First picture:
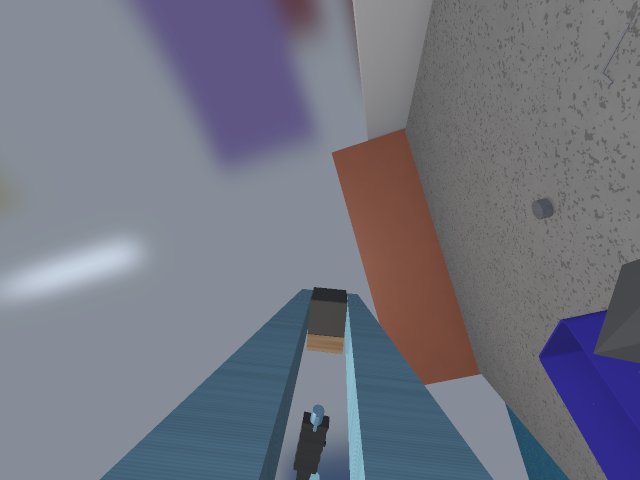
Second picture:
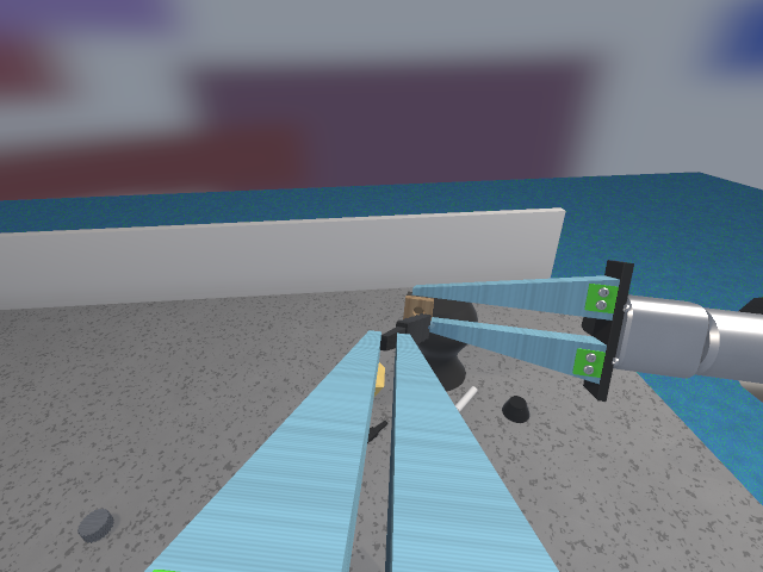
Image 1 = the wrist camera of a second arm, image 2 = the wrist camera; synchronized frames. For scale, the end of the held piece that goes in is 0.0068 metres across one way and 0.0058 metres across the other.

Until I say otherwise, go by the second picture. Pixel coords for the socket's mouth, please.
[418, 311]
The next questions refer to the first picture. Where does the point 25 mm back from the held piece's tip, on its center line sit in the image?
[310, 442]
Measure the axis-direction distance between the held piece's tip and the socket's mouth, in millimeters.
30.5
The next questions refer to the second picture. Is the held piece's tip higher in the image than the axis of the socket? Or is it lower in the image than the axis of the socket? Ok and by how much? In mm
0.4 mm lower
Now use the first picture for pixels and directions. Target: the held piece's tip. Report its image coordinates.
[318, 409]
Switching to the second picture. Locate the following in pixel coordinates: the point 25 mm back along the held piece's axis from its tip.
[414, 330]
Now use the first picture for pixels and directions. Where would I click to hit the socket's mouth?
[325, 342]
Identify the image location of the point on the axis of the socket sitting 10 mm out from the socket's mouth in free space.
[323, 361]
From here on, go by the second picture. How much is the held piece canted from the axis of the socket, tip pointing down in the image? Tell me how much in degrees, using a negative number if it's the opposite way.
7
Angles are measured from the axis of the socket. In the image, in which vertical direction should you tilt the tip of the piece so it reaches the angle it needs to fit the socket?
Up
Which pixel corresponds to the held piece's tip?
[428, 324]
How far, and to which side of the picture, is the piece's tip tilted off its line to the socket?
15° to the right
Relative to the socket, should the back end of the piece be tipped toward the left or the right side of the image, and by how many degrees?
Toward the right side, 15 degrees
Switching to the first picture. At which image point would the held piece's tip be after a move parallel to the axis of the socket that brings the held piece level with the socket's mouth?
[323, 349]
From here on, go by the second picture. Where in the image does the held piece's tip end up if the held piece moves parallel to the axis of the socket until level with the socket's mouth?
[429, 312]
